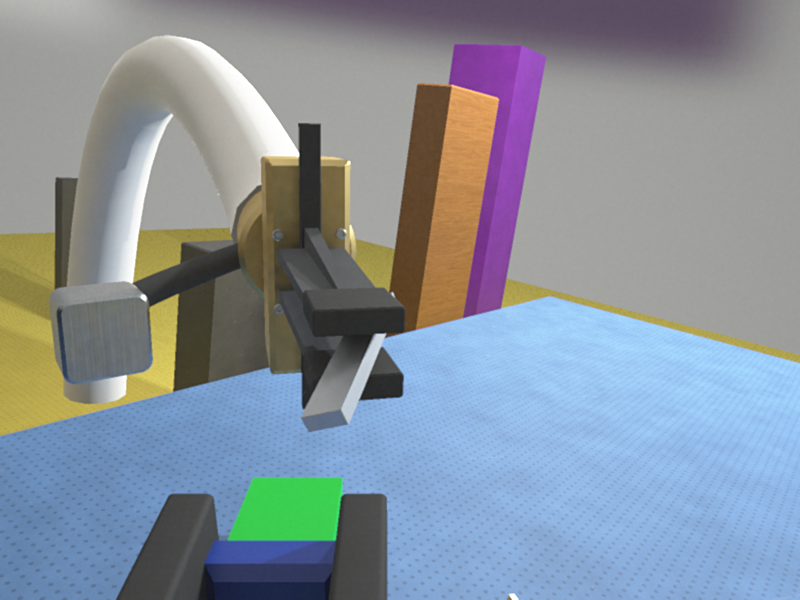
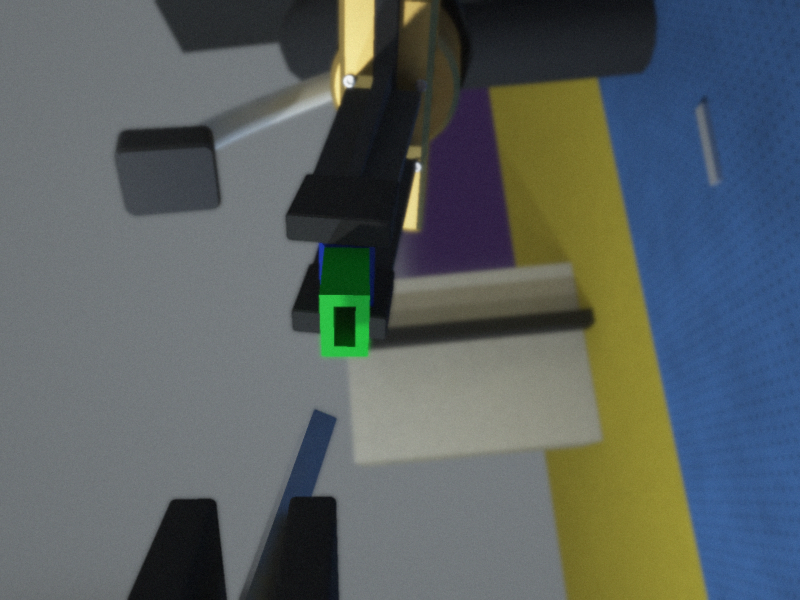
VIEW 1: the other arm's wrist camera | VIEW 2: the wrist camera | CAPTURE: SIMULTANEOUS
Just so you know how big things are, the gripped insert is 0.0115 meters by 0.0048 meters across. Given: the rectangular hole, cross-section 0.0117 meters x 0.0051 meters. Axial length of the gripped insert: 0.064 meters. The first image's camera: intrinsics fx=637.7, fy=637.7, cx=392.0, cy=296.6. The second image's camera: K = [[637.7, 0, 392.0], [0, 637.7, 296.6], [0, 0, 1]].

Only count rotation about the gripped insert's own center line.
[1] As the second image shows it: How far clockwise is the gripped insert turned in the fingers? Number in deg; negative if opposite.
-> 20
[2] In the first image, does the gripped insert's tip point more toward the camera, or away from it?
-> Toward
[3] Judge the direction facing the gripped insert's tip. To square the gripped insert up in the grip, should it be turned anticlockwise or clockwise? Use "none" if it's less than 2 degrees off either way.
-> Clockwise
